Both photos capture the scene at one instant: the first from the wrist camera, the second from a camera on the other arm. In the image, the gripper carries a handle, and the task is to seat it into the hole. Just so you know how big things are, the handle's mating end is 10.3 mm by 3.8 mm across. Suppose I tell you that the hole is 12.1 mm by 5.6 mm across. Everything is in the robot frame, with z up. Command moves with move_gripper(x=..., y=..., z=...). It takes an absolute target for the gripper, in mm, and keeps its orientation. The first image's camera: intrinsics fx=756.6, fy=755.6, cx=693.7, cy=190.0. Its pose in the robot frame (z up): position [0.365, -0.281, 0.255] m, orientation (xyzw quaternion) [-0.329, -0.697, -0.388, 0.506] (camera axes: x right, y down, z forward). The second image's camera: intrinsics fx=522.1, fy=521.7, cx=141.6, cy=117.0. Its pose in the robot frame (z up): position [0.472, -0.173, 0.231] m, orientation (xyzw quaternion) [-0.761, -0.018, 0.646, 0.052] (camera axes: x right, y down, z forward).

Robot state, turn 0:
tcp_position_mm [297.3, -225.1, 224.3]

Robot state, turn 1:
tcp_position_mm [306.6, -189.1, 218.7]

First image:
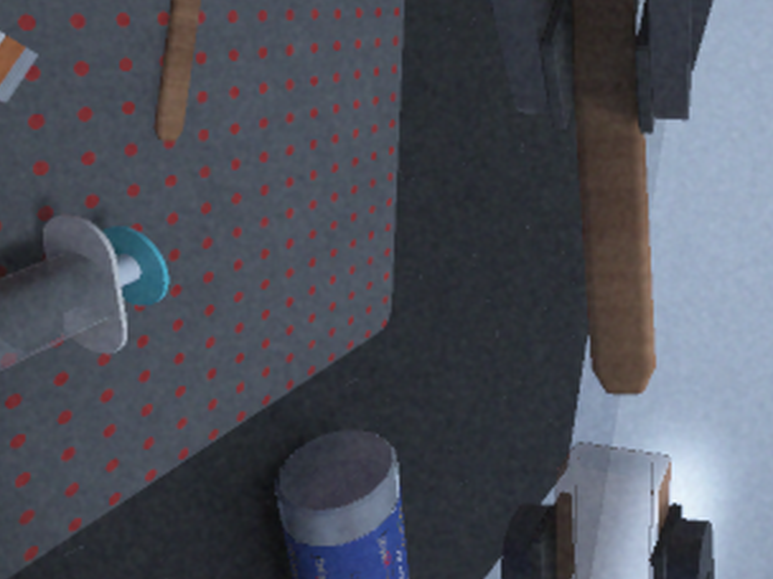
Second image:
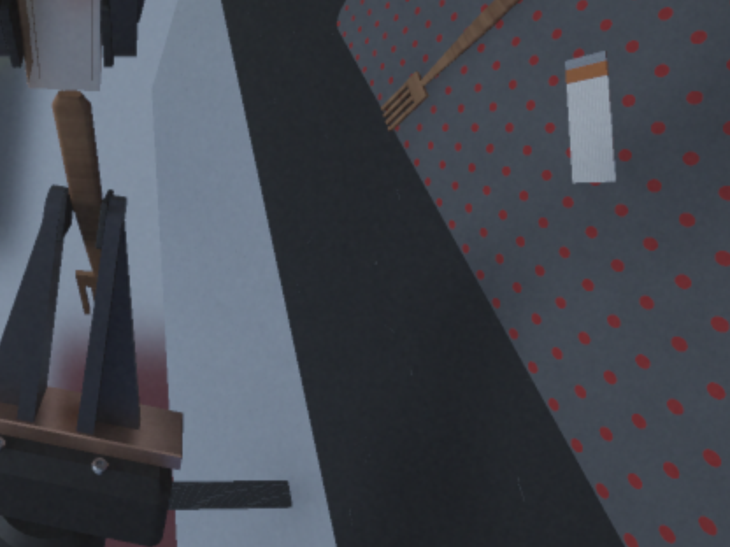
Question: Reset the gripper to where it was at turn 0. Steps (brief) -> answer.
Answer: Now at [306.6, -189.1, 218.7]
Move by [-9.3, -36.0, 5.6]
x: 306.6 - 9.3 = 297.3
y: -189.1 - 36.0 = -225.1
z: 218.7 + 5.6 = 224.3
So: move_gripper(x=297.3, y=-225.1, z=224.3)

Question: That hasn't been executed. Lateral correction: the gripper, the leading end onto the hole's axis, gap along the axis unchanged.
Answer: move_gripper(x=309.5, y=-192.6, z=218.9)

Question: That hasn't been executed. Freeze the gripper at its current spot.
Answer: move_gripper(x=306.6, y=-189.1, z=218.7)
